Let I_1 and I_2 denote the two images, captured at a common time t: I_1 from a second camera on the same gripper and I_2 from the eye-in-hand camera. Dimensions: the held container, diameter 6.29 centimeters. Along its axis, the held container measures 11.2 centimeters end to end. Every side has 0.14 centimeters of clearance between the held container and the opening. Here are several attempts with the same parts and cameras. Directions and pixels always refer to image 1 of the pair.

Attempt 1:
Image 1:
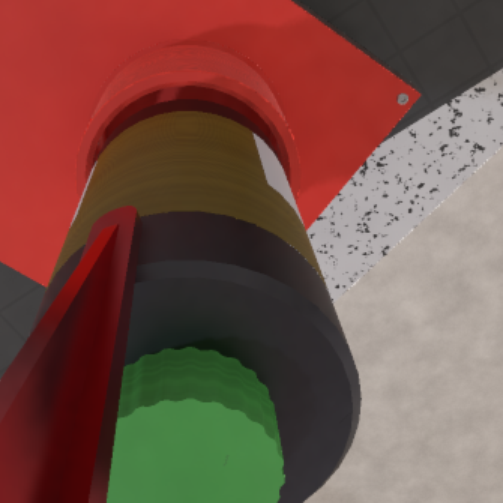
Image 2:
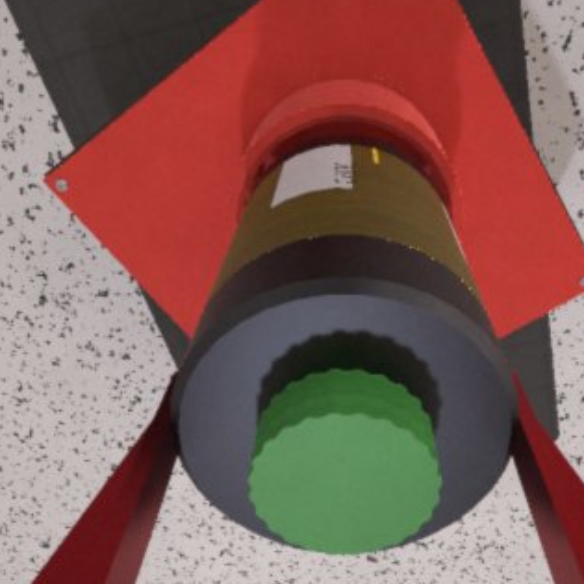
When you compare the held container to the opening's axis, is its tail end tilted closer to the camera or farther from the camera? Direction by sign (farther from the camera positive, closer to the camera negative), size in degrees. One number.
0

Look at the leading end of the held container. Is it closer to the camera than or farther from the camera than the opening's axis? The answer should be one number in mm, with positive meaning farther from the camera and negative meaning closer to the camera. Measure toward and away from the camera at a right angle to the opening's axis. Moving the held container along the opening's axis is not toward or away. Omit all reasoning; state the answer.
0

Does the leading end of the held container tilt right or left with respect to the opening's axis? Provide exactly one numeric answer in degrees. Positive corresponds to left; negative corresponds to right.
0
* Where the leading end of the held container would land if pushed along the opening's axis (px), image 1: [187, 181]

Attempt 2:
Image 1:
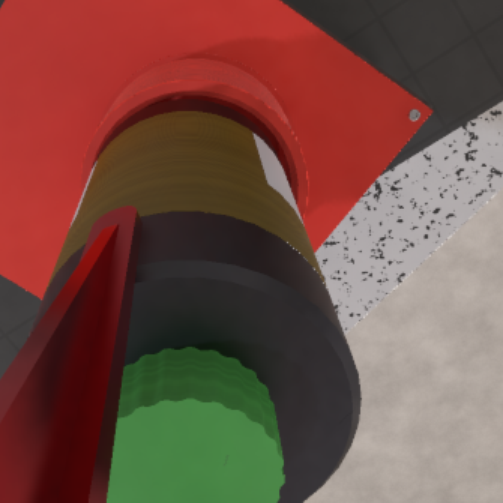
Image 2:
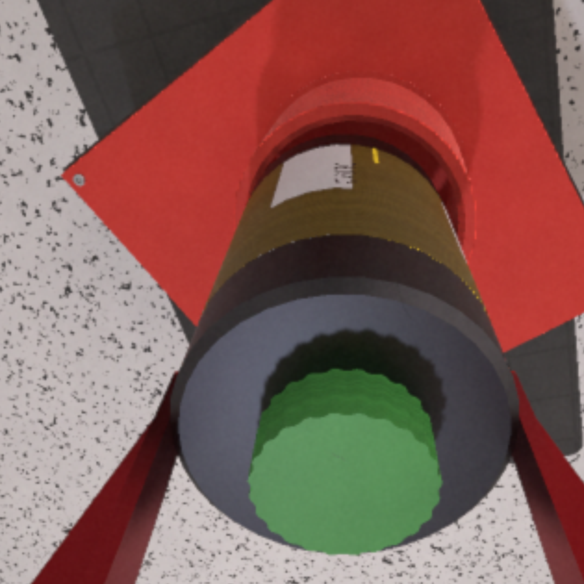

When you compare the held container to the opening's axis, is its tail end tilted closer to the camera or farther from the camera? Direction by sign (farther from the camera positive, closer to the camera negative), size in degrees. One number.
3

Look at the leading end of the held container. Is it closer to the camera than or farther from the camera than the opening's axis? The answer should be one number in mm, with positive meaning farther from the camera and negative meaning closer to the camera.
-2

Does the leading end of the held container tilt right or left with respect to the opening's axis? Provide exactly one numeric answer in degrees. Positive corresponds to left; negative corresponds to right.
2
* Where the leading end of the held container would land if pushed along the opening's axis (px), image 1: [187, 186]

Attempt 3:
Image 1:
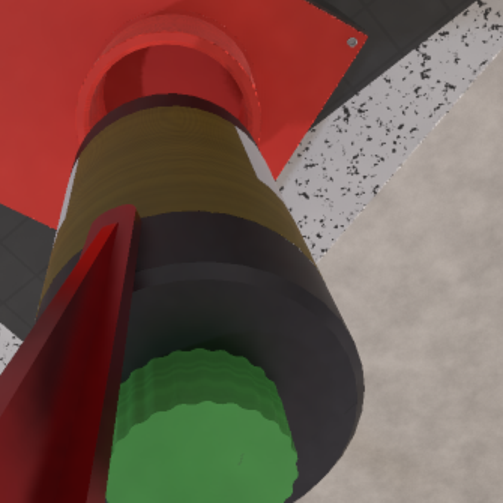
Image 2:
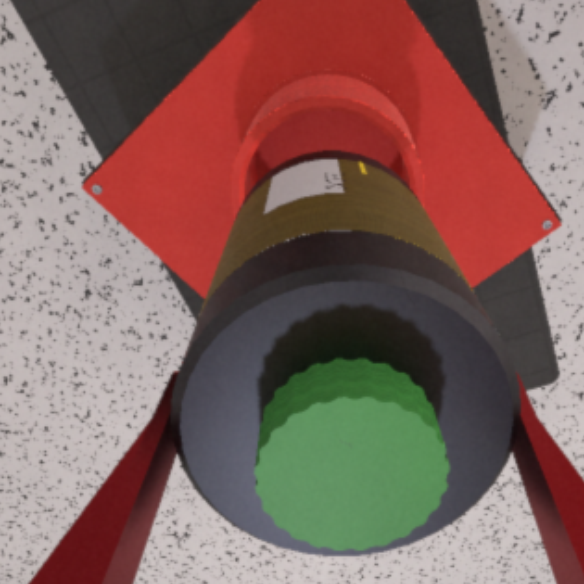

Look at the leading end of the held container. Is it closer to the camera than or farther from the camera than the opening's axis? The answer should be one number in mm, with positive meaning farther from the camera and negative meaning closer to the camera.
1

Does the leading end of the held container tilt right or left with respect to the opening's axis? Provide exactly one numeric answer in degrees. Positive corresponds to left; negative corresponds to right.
6
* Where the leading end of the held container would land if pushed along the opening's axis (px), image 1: [175, 127]
